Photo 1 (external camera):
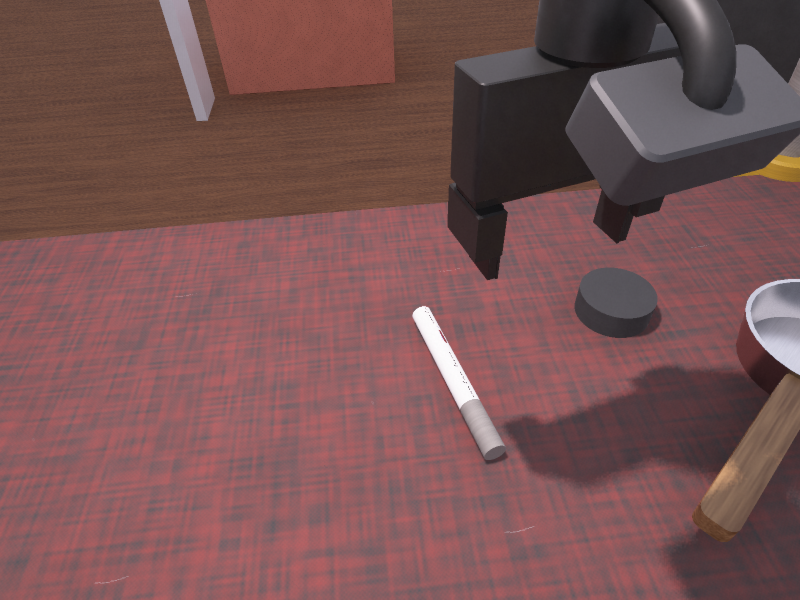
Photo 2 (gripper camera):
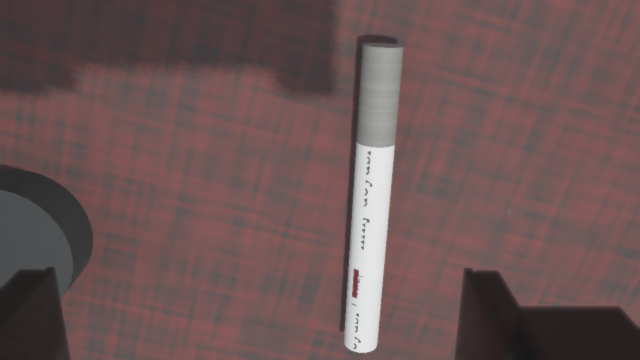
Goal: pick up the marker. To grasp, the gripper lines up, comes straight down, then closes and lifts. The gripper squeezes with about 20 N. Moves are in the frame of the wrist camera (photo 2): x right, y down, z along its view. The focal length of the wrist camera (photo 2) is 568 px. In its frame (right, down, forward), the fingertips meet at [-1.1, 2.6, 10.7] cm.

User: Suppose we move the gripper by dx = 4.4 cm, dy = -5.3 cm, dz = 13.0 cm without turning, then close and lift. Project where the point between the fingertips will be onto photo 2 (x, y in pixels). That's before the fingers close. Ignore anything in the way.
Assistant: [399, 115]

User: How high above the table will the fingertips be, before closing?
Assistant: 0.6 cm

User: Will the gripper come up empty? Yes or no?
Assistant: No
